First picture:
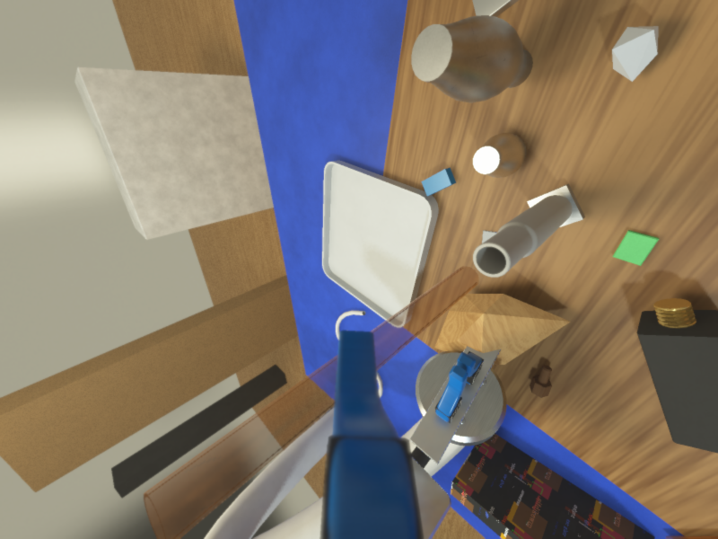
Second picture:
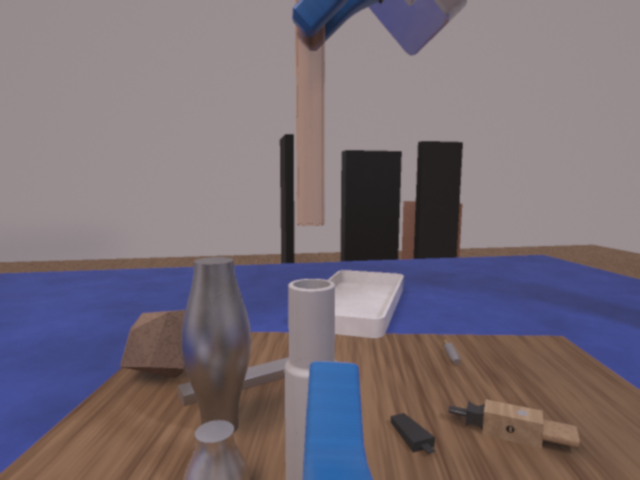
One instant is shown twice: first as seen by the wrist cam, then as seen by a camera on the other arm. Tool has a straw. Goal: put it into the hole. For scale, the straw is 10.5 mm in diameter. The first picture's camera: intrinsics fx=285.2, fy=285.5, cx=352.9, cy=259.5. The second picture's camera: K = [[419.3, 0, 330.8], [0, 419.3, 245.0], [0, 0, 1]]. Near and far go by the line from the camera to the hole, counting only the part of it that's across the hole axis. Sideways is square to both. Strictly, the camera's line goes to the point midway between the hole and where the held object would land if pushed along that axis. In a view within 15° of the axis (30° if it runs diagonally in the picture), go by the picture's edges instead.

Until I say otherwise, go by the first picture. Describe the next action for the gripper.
It's lined up and straight, so guide it straight in.
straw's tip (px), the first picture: (467, 277)
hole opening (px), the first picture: (490, 260)
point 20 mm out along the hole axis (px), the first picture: (471, 275)
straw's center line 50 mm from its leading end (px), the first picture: (397, 331)
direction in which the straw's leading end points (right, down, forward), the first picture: [0.72, -0.33, 0.61]
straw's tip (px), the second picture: (310, 224)
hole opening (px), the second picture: (311, 284)
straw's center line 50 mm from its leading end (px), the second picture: (310, 88)
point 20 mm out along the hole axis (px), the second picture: (311, 233)
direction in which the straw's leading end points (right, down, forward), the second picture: [-0.01, 0.99, 0.15]
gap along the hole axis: 23.4 mm
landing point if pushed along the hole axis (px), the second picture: (310, 283)
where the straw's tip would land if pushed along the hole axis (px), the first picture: (489, 259)
